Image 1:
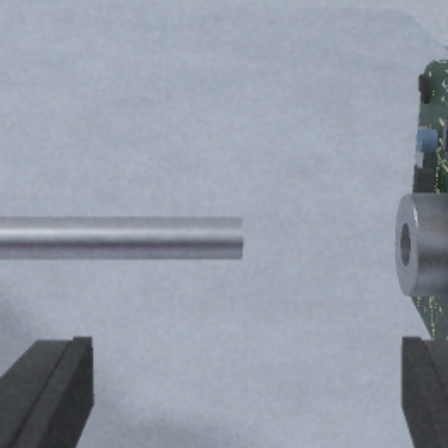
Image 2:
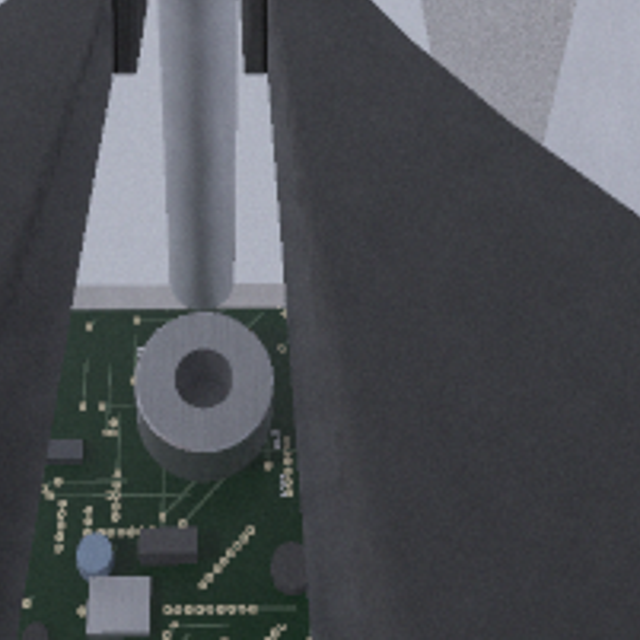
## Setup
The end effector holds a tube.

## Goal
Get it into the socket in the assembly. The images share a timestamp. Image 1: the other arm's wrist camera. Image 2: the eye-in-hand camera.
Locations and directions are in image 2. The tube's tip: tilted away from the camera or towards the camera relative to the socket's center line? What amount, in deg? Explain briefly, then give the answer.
If it were straight, the tube would be seen about 30° from end-on
It's seen about 30° from end-on
Its rear end leans 30 - 30 = 0°
Answer: 0 deg
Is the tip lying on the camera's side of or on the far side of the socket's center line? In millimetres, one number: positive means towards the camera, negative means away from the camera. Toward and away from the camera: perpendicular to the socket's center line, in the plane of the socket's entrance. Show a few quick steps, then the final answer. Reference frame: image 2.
Image 2: tip at (201, 278), socket at (203, 378)
Image 1: tip at (241, 238), socket at (405, 244)
Let g be the gap along the axis, d the offset away from image 2's camera, and s the offset to the right in image 2
s ≈ -0.1 mm
In image 2 it looks 13.3 mm out along the axis: 0.45 g + 0.9 d = 13.3
In image 1 it looks 37.5 mm out along the axis: 0.98 g - 0.2 d + 0.08 s = 37.5
Solving: g = 37.5 mm, d = -4.0 mm
Answer: 4.0
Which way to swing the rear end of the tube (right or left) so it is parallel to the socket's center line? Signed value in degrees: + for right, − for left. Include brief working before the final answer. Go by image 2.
Tip at (201, 278)
50 mm back along its center line: (198, 62)
If it were straight, that would be at (198, 62)
The difference has a component of 0.0 px right
At about 7.88 px/mm, that's 0.0 / 7.88 = 0.0 mm
Its rear end leans asin(0.0 / 50) = 0° that way
Answer: 0
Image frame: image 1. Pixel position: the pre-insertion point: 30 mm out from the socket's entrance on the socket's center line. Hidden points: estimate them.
(276, 244)
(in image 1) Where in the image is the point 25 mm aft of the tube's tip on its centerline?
(131, 238)
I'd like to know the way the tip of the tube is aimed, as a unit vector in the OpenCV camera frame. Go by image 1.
[0.99, 0.01, 0.12]
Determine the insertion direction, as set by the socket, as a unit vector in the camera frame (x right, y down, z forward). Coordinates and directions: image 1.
[0.99, 0.01, 0.12]
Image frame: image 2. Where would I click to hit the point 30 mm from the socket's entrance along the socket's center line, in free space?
(202, 281)
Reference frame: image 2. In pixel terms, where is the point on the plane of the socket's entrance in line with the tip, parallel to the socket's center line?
(203, 401)
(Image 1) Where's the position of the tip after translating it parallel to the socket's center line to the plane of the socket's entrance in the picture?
(402, 238)
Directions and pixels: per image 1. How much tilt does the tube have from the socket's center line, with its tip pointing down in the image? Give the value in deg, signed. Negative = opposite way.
0
